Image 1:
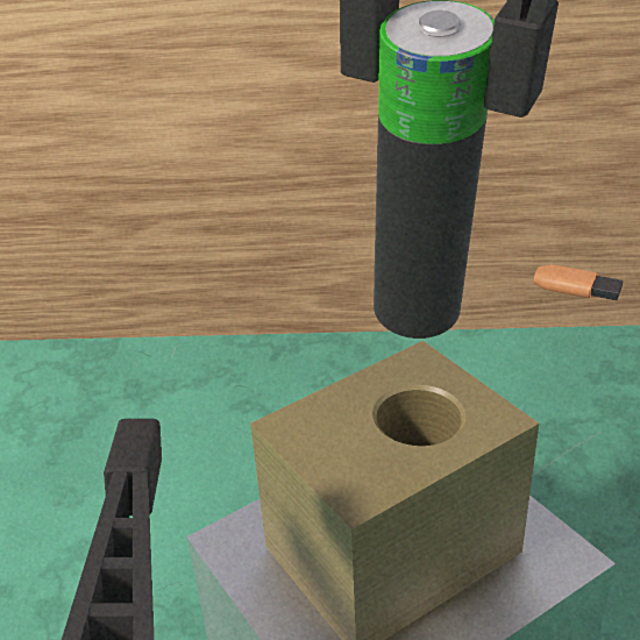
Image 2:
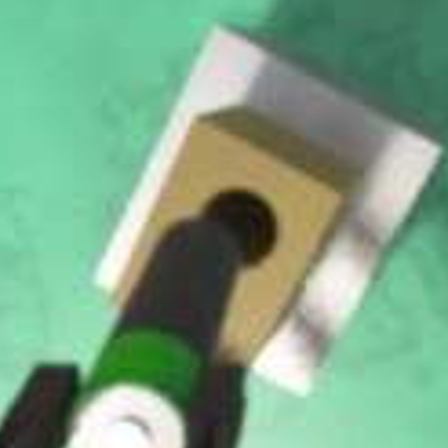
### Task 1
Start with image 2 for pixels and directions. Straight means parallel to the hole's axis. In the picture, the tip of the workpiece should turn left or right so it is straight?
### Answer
right
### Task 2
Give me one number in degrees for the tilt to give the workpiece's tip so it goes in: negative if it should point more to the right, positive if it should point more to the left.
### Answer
-7°
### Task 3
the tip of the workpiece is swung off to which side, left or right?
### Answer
left
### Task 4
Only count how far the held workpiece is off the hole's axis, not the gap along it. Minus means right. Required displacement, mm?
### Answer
-1.0 mm
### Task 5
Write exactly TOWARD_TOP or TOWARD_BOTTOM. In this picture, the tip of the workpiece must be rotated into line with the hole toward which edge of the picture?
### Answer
TOWARD_BOTTOM
